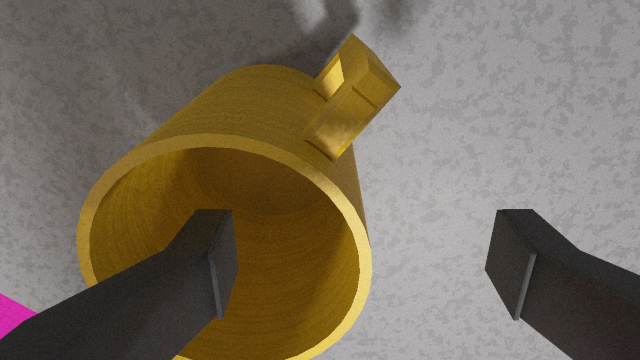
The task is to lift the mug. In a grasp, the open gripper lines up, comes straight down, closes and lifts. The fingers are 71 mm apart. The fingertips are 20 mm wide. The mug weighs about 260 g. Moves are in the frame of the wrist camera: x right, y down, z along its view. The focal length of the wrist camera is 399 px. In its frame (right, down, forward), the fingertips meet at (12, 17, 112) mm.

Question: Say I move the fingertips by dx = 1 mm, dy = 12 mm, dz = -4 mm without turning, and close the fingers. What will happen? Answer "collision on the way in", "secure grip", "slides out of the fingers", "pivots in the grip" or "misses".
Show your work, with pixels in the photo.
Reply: Open fingertips: (237, 287) and (501, 288)
Their height above the table: 109 mm
Way in: clear.
Between the pads: nothing. They close 7 mm short of it.
Answer: misses

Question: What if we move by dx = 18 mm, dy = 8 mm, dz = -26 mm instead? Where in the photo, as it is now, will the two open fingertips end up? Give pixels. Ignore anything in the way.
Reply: (293, 293) and (627, 294)

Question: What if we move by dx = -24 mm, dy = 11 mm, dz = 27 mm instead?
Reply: (182, 261) and (387, 261)

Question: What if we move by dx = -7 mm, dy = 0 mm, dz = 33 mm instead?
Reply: (235, 226) and (432, 226)

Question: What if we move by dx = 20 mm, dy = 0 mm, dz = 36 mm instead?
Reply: (308, 225) and (501, 225)
